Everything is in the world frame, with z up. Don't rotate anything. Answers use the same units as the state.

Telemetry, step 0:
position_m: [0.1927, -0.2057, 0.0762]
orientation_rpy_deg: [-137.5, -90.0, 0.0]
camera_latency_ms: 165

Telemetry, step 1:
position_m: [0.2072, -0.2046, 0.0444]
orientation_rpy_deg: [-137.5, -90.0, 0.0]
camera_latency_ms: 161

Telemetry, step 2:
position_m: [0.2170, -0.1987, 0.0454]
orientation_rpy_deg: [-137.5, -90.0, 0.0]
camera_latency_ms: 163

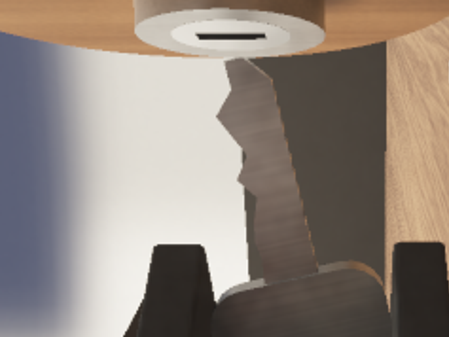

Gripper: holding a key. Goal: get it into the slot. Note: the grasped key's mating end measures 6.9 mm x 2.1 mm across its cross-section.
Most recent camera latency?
163 ms

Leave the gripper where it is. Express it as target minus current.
[0.0000, 0.0000, 0.0000]
